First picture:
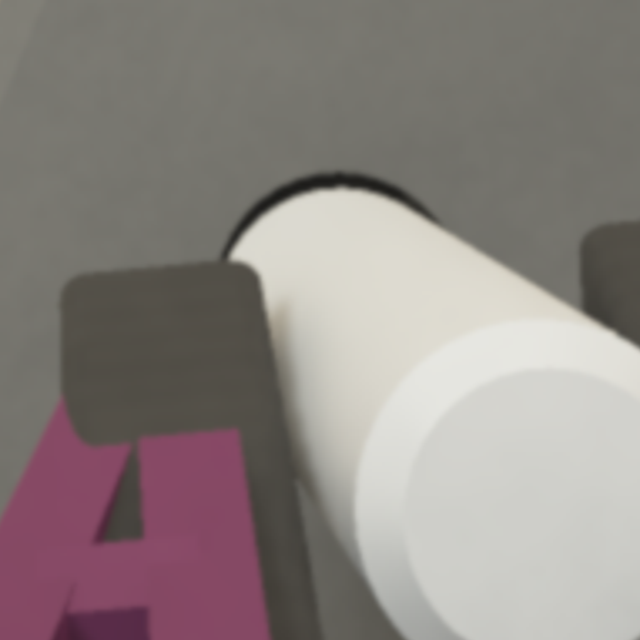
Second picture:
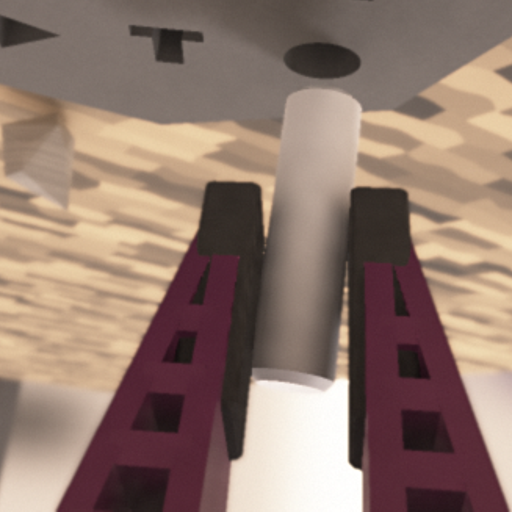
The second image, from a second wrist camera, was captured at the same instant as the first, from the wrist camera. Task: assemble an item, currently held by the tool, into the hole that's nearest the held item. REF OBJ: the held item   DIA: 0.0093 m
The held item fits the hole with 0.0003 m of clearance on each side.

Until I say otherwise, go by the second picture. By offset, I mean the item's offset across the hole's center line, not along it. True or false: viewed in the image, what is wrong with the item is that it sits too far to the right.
True
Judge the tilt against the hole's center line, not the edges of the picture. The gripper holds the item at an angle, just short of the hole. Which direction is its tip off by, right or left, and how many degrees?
Right, 3 degrees
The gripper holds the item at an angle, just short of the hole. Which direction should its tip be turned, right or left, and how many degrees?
Left, 3 degrees
